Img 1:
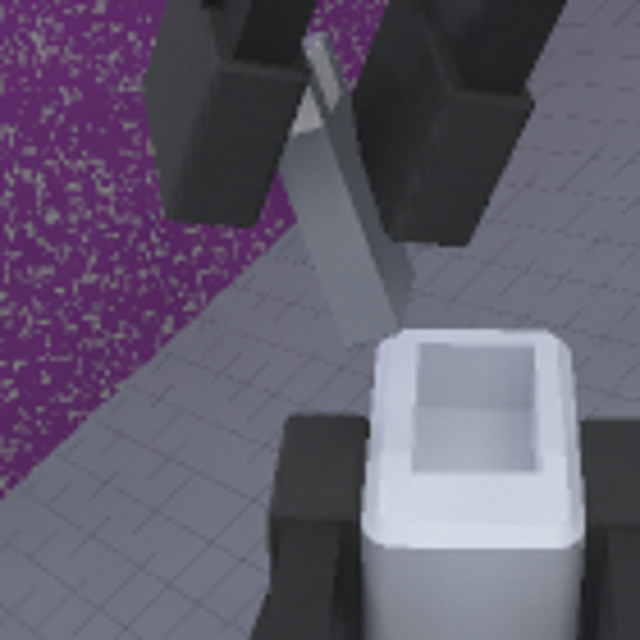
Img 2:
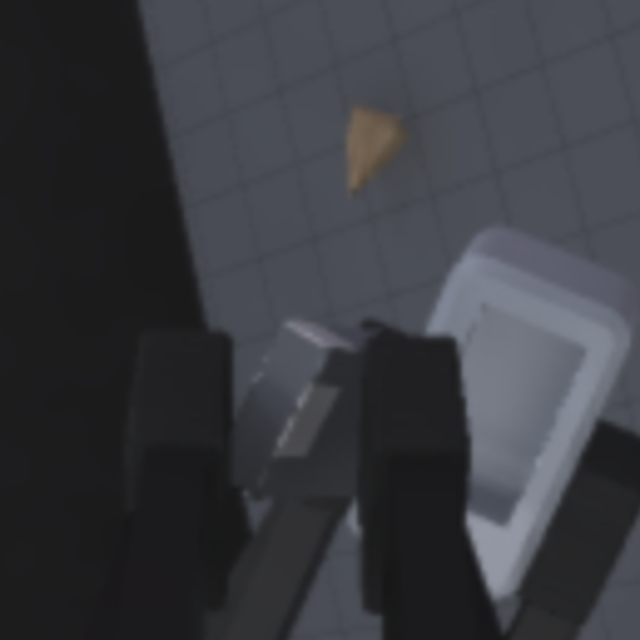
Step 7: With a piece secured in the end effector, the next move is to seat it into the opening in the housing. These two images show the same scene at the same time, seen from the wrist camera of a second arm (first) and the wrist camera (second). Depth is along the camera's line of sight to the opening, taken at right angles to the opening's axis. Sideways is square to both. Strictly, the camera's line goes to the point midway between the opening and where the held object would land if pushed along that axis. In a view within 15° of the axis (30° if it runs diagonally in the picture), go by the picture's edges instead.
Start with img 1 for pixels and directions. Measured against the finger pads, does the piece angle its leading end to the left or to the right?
right
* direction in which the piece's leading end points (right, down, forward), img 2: [0.50, 0.19, 0.85]
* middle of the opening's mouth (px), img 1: x=476, y=405
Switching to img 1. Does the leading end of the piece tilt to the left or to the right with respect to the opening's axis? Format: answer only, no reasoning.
right
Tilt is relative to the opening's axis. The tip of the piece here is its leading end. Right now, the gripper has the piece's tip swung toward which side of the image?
Right
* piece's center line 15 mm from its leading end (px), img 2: x=327, y=412
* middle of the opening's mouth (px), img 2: x=494, y=417
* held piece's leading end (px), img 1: x=383, y=312
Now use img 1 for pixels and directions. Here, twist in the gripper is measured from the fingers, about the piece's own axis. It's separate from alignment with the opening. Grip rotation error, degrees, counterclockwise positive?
-28°
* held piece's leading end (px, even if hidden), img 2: x=395, y=414
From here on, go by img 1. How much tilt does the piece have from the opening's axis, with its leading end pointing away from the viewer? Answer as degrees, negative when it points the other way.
-12
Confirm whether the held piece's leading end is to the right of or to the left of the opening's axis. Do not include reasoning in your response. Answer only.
left
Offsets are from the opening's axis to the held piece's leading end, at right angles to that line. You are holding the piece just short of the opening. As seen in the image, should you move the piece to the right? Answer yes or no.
Yes
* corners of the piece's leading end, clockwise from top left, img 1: x=366, y=291, x=416, y=277, x=401, y=335, x=347, y=351
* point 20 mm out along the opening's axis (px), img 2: x=462, y=482
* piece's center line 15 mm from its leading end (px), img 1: x=329, y=168
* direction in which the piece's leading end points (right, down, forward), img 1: [0.33, 0.91, 0.24]
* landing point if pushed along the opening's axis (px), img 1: x=384, y=403
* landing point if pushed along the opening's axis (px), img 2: x=416, y=383
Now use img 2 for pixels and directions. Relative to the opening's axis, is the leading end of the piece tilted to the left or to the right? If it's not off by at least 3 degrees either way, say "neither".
right
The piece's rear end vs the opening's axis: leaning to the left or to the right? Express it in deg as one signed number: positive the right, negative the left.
-21
